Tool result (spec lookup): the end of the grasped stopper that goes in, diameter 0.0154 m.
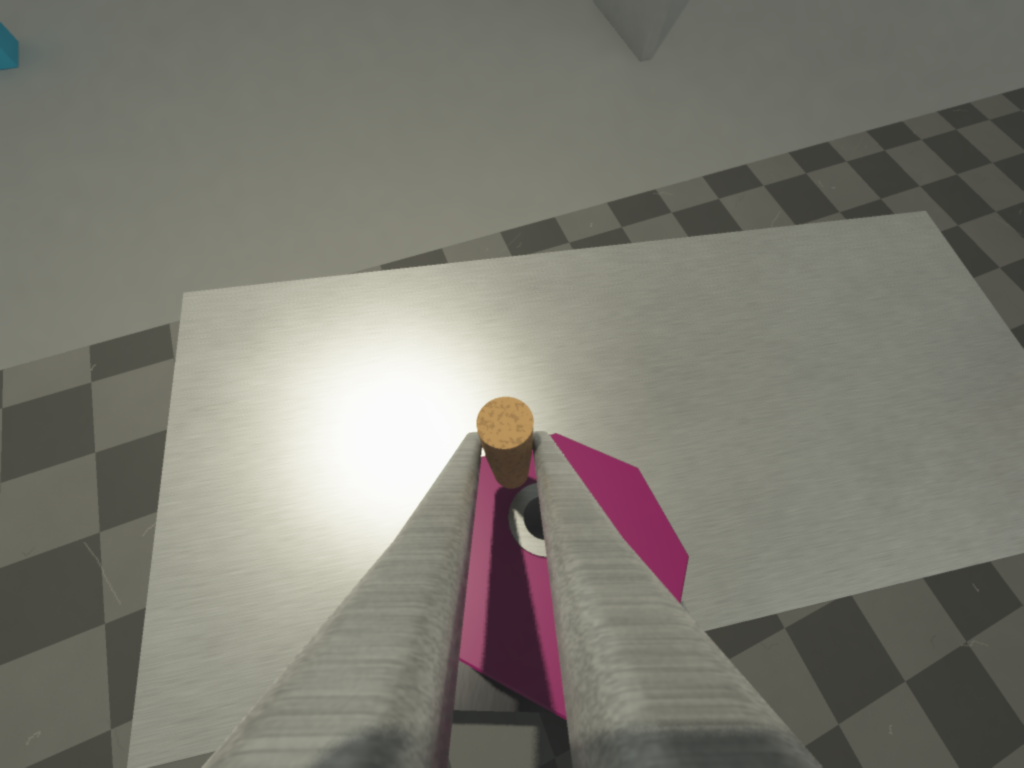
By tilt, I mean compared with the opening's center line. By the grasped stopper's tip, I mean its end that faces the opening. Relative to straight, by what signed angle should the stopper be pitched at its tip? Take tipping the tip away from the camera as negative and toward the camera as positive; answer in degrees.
+4.6°

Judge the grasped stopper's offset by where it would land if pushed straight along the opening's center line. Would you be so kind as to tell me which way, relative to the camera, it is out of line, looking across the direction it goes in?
Away from the camera

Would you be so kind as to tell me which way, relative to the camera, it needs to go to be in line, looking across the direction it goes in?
Toward the camera

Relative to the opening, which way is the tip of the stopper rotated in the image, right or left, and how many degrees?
Right, 5.5 degrees

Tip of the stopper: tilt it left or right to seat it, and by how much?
Left by 5.5°

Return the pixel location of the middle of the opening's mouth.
[544, 517]

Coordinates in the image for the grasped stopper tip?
[511, 471]

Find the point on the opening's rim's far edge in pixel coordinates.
[550, 497]

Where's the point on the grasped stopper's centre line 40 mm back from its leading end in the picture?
[505, 423]

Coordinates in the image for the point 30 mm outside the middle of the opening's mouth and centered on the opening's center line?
[558, 490]

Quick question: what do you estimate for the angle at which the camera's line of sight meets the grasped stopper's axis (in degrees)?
19.5°

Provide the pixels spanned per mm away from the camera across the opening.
2.6

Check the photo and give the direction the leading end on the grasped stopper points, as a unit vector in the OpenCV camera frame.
[0.04, 0.52, 0.85]

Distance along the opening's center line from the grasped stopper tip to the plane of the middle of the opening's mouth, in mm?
12.5 mm

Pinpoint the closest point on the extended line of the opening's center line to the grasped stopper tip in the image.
[549, 507]

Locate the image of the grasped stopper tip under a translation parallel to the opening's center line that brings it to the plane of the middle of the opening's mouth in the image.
[509, 483]

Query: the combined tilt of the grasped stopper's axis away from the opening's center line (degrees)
7.2°
